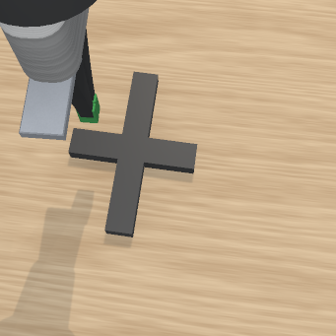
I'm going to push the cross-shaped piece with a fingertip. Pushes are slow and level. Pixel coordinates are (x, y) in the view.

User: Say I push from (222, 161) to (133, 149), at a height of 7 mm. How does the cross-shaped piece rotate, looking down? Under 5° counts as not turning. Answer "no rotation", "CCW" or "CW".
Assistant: no rotation

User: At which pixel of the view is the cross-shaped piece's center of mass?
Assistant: (133, 150)

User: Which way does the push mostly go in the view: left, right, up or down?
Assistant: left
